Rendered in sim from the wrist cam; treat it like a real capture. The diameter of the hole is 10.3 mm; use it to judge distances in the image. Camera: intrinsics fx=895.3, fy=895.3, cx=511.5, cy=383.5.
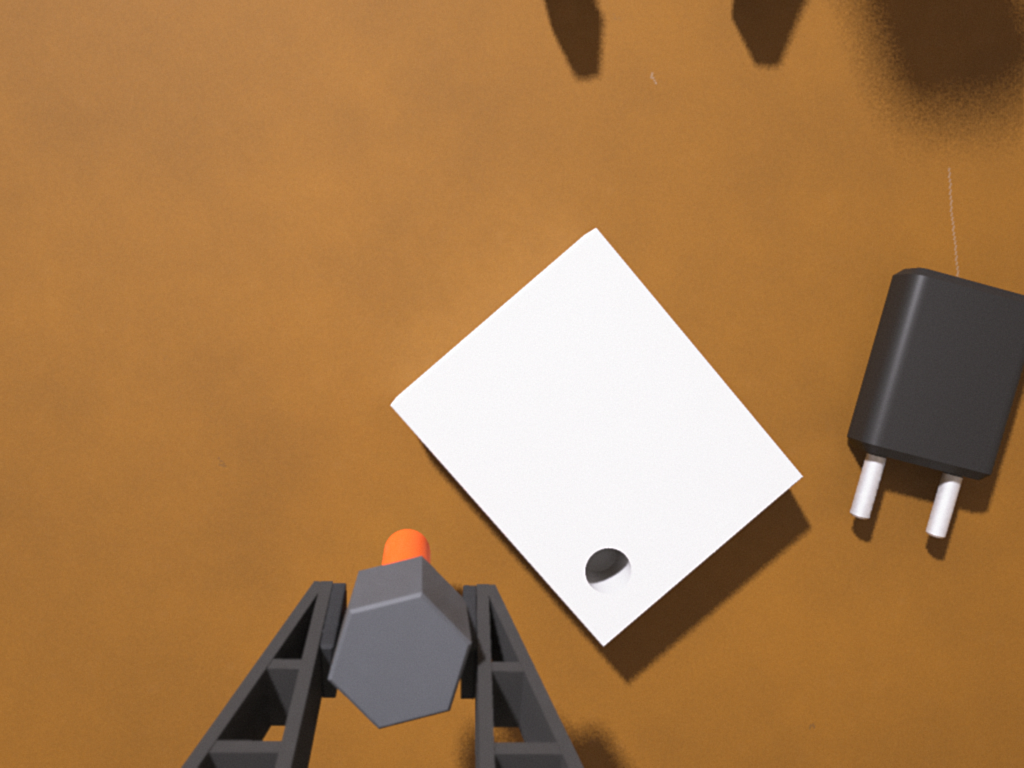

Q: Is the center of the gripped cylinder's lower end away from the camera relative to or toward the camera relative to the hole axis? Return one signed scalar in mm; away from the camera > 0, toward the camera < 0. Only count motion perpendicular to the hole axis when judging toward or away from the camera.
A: -13.4
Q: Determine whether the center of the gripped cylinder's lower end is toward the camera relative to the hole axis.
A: Yes
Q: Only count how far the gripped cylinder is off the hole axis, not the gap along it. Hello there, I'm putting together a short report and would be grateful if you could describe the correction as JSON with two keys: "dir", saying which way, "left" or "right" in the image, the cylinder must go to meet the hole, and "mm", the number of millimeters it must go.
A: {"dir": "right", "mm": 41.8}
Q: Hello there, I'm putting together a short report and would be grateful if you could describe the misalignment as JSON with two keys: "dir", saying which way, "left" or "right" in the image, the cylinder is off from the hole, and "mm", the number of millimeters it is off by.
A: {"dir": "left", "mm": 41.8}
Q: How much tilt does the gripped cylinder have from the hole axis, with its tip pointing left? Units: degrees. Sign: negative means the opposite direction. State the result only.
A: 2
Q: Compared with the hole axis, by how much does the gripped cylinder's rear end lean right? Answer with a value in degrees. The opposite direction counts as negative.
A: 2
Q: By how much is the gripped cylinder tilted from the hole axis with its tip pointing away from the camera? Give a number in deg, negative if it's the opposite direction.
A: 0
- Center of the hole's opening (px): (608, 570)
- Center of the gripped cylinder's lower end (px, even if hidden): (407, 550)
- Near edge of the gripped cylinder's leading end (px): (403, 532)
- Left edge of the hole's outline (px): (585, 575)
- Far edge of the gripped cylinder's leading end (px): (411, 569)
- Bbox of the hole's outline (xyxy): [584, 547, 631, 593]
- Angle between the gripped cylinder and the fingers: 20°
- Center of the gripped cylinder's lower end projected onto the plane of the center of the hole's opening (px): (408, 547)
